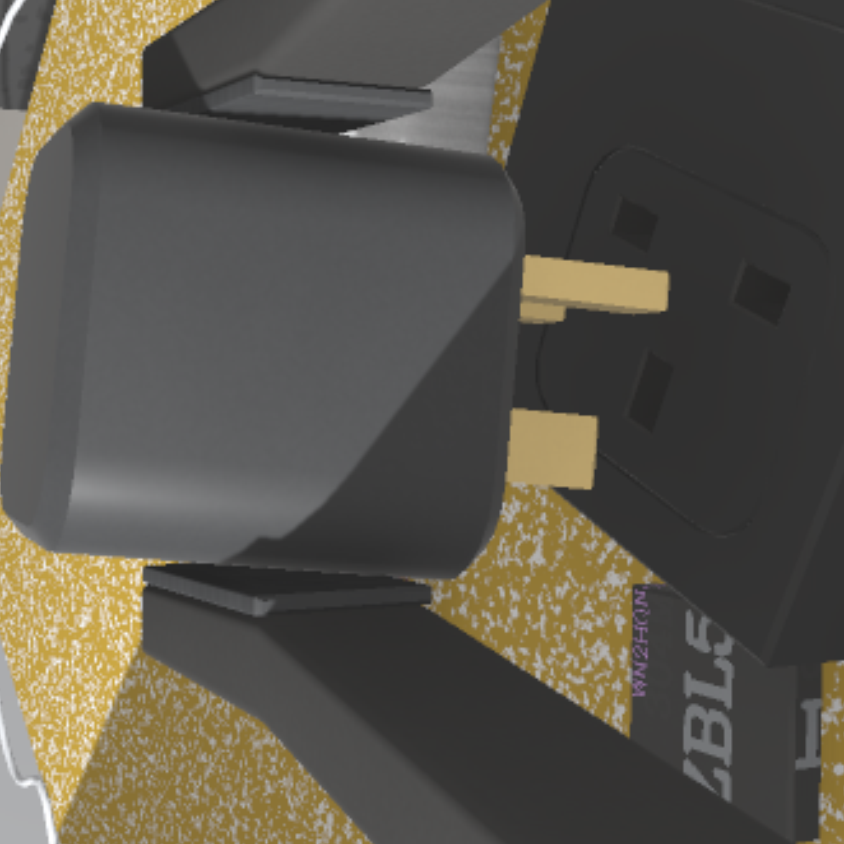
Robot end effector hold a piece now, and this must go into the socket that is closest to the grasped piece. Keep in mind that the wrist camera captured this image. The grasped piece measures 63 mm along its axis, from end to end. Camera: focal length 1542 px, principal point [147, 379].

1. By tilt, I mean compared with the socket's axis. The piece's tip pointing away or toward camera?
toward
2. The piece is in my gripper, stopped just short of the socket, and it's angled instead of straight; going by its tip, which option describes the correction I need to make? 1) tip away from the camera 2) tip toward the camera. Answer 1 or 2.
1
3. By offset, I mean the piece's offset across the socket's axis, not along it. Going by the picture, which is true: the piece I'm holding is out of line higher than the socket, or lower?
lower
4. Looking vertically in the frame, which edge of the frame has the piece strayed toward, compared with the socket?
The bottom edge
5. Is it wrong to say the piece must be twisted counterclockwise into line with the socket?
Yes
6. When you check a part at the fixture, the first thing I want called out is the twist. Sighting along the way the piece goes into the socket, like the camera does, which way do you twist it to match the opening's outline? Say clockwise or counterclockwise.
clockwise
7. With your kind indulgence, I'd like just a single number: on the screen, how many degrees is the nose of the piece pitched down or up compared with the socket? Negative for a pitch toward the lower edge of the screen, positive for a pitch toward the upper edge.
-5.0°
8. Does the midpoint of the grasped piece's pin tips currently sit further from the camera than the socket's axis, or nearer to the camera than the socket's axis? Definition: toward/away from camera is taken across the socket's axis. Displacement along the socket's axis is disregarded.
nearer
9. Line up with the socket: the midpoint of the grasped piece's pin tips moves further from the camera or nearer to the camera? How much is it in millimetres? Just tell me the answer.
3.6 mm further
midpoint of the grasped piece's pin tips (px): [594, 385]
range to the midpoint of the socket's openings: 19.0 cm
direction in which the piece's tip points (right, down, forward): [0.97, 0.09, 0.21]
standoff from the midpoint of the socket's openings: 13.4 mm
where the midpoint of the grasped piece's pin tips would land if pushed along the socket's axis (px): [688, 385]
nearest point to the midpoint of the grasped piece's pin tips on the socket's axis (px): [574, 332]
